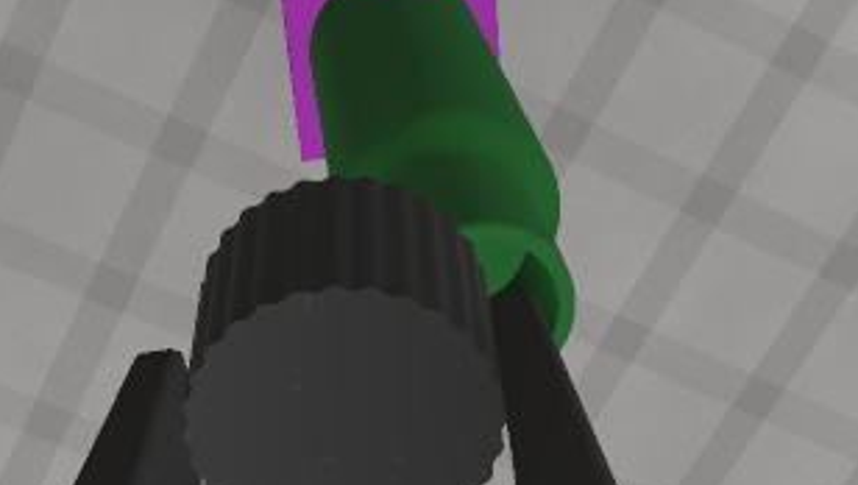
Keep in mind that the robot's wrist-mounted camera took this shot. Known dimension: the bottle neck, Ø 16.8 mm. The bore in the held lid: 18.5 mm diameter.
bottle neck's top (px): (481, 312)
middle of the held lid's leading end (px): (344, 305)
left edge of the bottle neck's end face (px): (388, 335)
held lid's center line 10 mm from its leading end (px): (344, 368)
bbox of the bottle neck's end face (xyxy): [385, 222, 575, 397]
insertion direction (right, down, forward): [-0.07, -0.45, 0.89]
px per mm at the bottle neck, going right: 11.5
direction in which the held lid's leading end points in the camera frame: [0.00, -0.53, 0.85]
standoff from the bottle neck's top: 3.0 mm
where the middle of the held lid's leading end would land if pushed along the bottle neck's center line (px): (341, 291)
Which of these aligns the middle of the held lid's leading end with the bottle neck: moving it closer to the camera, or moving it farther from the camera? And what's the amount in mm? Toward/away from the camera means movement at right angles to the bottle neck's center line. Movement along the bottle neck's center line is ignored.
5.2 mm farther
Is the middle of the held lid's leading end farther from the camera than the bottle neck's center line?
no
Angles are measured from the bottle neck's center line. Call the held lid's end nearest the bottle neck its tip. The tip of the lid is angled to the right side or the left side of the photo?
It is angled to the right side.
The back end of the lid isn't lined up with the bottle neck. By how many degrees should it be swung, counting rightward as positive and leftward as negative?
+5°
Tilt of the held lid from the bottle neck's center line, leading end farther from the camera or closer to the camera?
closer
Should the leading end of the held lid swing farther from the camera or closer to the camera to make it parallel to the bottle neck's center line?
farther
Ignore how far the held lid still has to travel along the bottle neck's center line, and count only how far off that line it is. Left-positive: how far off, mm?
11.3 mm
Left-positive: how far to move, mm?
-11.3 mm
